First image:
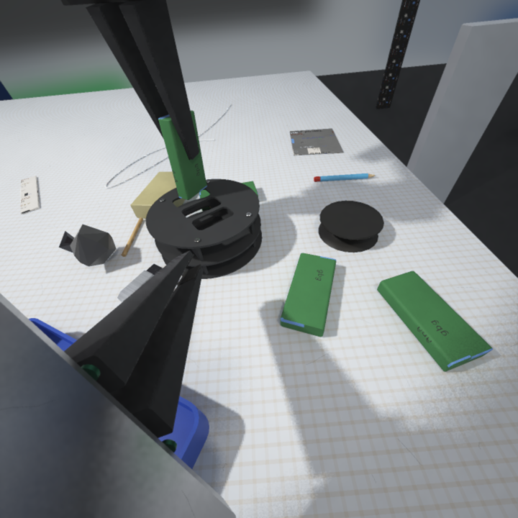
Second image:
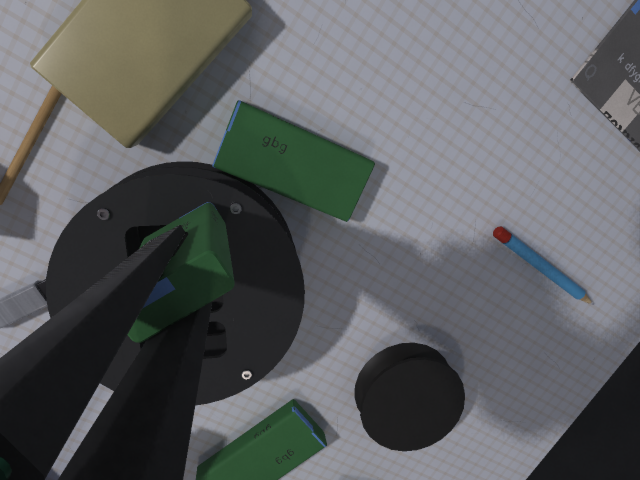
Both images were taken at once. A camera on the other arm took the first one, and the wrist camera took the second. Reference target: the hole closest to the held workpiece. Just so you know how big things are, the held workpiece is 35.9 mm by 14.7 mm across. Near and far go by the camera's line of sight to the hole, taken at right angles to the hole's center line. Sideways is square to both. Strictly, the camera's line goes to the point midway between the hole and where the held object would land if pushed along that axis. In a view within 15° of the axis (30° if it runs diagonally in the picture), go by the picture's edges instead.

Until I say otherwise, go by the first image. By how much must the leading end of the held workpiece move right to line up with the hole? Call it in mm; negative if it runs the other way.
-4

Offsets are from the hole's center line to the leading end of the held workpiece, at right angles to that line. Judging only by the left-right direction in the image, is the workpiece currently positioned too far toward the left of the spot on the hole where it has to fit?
No

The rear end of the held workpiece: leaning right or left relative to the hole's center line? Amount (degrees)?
4° right

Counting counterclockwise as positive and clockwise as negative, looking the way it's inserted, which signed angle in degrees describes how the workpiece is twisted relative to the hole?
27°

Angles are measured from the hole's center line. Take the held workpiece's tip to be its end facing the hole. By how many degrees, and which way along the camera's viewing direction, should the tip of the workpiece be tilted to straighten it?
2° away from the camera

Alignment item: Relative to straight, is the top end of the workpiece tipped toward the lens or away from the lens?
The top end is tipped 2° away from the lens.

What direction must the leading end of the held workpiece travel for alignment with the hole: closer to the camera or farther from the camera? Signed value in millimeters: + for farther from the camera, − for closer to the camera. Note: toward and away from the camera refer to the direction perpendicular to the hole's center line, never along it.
-8

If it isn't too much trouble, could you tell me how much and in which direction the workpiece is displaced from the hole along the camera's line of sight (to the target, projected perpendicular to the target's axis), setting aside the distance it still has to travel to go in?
8 mm away from the camera

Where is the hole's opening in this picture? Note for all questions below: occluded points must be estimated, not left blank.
[191, 197]

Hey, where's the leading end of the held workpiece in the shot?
[193, 191]

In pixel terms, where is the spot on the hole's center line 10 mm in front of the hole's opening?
[189, 189]

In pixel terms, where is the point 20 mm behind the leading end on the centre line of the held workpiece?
[189, 175]

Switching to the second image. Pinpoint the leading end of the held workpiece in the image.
[184, 233]

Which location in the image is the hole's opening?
[173, 245]

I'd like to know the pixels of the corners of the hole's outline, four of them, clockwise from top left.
[123, 226], [217, 222], [220, 263], [129, 269]

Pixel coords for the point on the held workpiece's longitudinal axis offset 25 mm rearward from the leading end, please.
[182, 248]

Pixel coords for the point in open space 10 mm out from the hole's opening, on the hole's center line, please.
[169, 252]

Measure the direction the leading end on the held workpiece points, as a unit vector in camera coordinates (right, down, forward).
[-0.22, -0.28, 0.93]

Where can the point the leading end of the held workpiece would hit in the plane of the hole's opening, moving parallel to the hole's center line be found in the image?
[185, 232]

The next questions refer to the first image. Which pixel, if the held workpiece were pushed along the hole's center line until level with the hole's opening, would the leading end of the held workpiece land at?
[193, 193]

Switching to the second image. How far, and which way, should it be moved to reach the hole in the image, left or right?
2 mm left

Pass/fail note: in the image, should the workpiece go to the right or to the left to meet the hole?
To the left
